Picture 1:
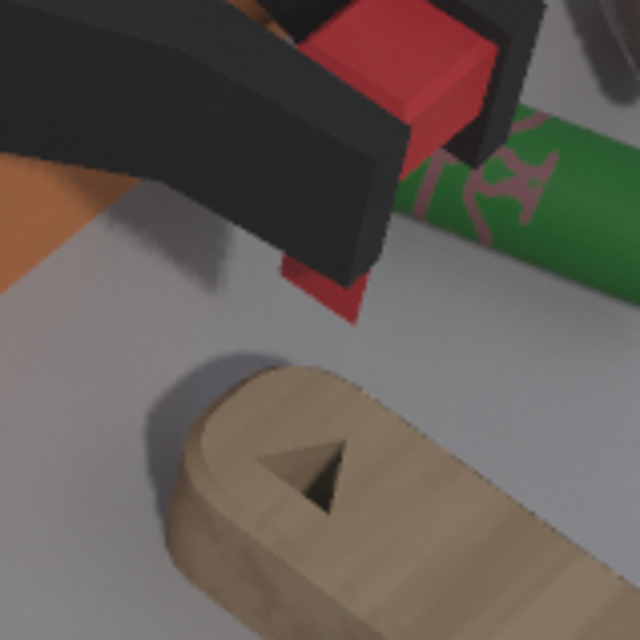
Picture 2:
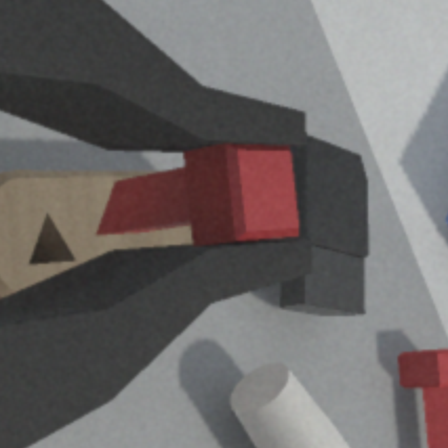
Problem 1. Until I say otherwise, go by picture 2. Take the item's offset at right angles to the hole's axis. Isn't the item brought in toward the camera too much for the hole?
Yes

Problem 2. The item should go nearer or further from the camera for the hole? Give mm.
Further, 3.9 mm.

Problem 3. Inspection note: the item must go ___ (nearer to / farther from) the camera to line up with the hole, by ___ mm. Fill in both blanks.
Farther from, 3.9 mm

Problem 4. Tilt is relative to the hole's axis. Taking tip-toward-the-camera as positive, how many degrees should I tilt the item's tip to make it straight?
2 degrees

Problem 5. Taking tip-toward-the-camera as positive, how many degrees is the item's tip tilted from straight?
-2 degrees

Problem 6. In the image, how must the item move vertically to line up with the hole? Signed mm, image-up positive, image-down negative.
-2.3 mm

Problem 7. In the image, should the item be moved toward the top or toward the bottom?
Bottom

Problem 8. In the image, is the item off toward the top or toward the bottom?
Top
